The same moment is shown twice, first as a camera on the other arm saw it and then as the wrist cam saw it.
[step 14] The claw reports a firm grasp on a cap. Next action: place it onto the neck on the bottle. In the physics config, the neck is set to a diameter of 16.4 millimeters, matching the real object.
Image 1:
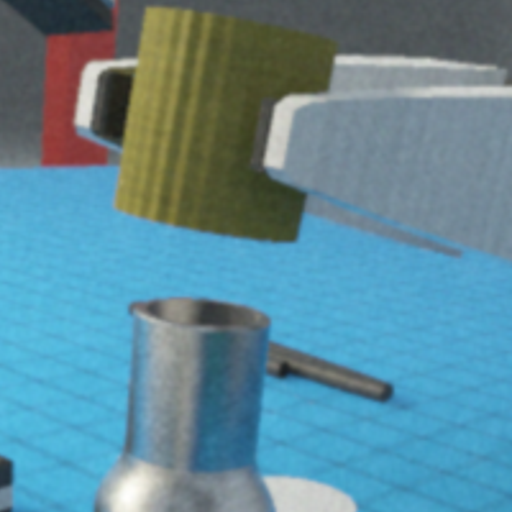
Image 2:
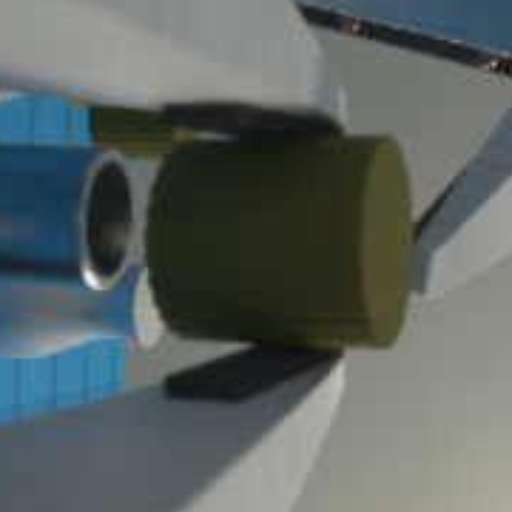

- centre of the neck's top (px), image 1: (202,312)
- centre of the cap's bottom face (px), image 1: (205,223)
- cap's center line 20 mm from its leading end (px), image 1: (238,49)
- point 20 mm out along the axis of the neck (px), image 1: (218,141)
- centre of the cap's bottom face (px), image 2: (190,239)
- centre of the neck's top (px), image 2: (110,218)
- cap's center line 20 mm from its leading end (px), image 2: (365,242)
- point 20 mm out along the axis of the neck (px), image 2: (279,228)
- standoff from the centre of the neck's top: 0.010 m
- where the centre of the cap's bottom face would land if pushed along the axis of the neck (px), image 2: (105,234)
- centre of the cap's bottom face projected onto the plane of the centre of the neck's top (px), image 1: (197,308)

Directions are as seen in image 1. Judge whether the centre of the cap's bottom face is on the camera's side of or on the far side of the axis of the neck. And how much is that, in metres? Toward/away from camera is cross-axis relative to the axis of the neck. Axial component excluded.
far side, 0.002 m

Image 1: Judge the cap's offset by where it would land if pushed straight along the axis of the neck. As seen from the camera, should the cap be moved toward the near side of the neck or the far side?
near

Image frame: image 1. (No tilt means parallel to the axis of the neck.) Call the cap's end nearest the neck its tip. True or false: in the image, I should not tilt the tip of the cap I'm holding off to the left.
True

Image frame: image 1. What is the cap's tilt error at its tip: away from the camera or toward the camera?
The tip is off by 2.8° toward the camera.

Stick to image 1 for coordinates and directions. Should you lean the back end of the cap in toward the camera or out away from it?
toward

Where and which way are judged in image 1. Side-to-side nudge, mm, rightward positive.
1 mm

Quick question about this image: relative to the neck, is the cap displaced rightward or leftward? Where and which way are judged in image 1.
It's displaced leftward.
